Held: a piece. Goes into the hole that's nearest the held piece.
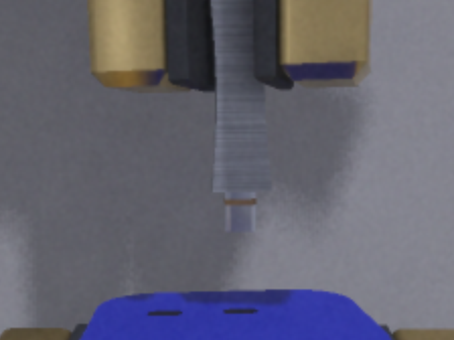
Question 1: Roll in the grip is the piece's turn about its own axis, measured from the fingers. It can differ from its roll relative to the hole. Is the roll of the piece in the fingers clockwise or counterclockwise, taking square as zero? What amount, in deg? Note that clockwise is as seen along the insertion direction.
Can't tell exactly from this view: probably between 5° counterclockwise and 36° counterclockwise. A closer look or another angle would help.

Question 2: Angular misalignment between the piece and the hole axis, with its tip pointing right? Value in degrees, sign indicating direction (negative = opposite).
0

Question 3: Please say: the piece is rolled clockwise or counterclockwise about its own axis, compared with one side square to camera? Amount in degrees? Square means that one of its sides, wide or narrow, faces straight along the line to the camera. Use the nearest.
Unclear from this view: probably between 21° clockwise and 10° counterclockwise. A closer look or another angle would help.

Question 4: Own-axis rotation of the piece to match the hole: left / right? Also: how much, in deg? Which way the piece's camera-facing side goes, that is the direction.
Can't tell exactly from this view: probably between 9° left and 21° right. I'd look again from closer, or from another side.
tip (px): (240, 230)
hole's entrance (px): (240, 311)
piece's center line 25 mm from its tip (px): (238, 22)
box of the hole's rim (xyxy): [223, 308, 258, 313]
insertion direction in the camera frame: [0.02, 0.99, 0.16]
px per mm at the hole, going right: 7.9
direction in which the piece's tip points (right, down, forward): [0.02, 0.99, 0.16]
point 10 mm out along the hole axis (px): (239, 233)
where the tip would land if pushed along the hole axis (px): (241, 311)
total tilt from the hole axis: 0°
